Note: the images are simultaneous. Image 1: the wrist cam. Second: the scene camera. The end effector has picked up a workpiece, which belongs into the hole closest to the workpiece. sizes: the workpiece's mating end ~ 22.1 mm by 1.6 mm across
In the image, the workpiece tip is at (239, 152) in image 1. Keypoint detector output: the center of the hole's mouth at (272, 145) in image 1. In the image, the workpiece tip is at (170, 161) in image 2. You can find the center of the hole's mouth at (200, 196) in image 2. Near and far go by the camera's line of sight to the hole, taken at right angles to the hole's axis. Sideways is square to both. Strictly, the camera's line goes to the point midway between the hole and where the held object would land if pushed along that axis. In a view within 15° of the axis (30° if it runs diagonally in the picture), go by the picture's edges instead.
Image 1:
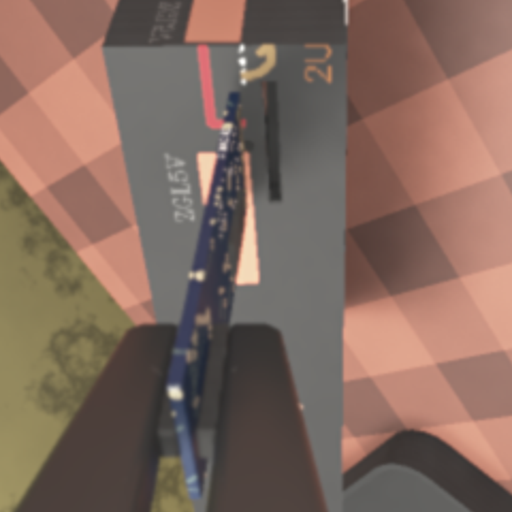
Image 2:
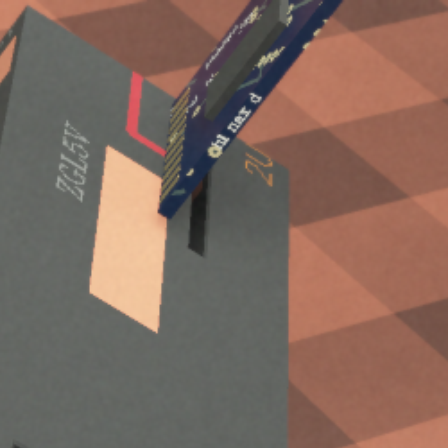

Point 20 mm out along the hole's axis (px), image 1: (267, 219)
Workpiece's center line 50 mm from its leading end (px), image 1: (197, 384)
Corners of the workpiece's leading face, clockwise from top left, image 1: (229, 90), (239, 91), (248, 206), (239, 206)
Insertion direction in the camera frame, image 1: [0.00, -0.72, 0.69]
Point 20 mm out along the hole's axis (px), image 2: (314, 63)
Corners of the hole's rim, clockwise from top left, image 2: (196, 139), (211, 148), (204, 256), (189, 247)
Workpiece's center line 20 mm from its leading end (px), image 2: (276, 23)
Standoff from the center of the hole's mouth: 1.7 mm
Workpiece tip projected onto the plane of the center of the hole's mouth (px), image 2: (161, 172)
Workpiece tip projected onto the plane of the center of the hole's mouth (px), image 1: (240, 146)
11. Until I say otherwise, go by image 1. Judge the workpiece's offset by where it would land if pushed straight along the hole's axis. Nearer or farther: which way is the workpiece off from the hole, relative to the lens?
Farther
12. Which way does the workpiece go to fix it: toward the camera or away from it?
Toward the camera, 0.8 mm.
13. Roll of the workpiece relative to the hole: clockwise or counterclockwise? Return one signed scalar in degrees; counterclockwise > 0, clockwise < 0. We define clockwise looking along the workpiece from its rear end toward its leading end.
-1
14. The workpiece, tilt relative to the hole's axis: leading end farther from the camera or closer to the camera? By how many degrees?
Closer, 2°
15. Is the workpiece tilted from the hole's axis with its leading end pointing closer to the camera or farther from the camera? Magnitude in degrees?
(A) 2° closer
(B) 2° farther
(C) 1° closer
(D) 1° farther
A
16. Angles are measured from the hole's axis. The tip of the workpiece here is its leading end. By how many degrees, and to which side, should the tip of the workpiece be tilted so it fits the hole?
2° to the left
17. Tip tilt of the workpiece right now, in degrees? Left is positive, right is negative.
-2°
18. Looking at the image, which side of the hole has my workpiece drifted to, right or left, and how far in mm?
Left, 5.3 mm
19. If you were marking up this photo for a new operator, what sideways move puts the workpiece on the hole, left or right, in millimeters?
Right, 5.3 mm
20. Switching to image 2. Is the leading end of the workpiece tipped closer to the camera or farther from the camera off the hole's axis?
Farther
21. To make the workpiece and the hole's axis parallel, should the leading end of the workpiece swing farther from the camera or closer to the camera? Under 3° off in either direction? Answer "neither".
neither
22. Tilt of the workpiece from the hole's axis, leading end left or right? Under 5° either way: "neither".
neither
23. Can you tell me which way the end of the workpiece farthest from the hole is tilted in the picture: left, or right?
Left
